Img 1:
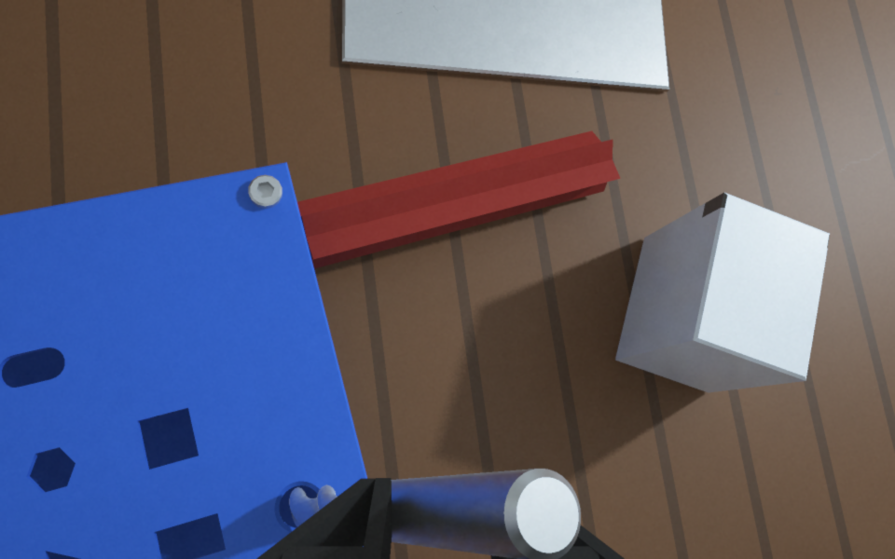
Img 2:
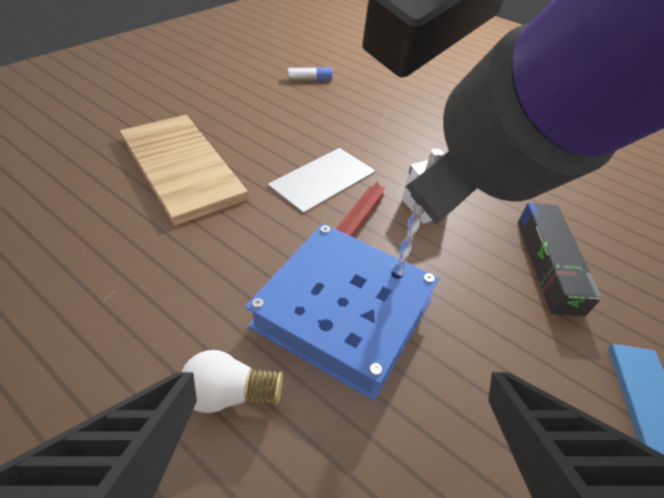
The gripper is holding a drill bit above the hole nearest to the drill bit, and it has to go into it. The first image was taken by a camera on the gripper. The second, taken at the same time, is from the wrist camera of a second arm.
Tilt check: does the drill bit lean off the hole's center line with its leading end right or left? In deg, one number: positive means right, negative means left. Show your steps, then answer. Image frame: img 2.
Leading end at [397, 272]
50 mm back along its center line: [419, 204]
If it were straight, that would be at [413, 214]
The difference has a component of 4.2 px right
At about 1.81 px/mm, that's 4.2 / 1.81 = 2.3 mm
Its rear end leans asin(2.3 / 50) = 3° that way, so its leading end points left
So: -3
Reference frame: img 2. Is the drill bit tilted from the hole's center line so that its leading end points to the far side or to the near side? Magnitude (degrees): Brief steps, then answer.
If it were straight, the drill bit would be seen about 42° from end-on
It's seen about 54° from end-on
Its rear end leans 54 - 42 = 12° to the far side, so its leading end points to the near side
So: near side, 12 degrees
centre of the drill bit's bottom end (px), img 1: [300, 508]
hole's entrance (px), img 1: [300, 507]
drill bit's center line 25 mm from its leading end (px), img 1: [340, 509]
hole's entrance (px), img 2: [397, 273]
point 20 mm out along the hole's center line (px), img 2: [402, 252]
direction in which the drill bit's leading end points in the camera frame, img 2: [-0.18, 0.79, 0.59]
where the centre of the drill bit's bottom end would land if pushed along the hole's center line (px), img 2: [396, 273]
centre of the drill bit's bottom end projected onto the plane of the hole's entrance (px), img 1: [299, 507]
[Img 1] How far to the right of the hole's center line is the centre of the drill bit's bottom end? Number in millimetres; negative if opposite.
-0.1
